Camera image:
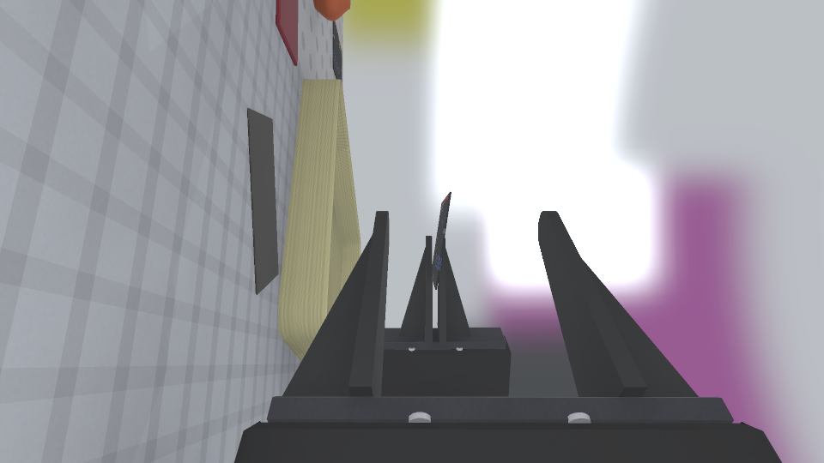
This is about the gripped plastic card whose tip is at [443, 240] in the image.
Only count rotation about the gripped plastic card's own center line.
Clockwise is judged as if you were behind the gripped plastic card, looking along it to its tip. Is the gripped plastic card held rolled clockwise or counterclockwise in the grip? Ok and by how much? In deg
counterclockwise, 9°
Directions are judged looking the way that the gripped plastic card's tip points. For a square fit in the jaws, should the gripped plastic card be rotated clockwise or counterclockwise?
clockwise
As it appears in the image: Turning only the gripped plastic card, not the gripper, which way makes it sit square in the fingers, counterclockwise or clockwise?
counterclockwise
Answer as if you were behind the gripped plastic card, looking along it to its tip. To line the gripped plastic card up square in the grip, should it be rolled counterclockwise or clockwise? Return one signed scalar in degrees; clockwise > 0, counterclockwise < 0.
9
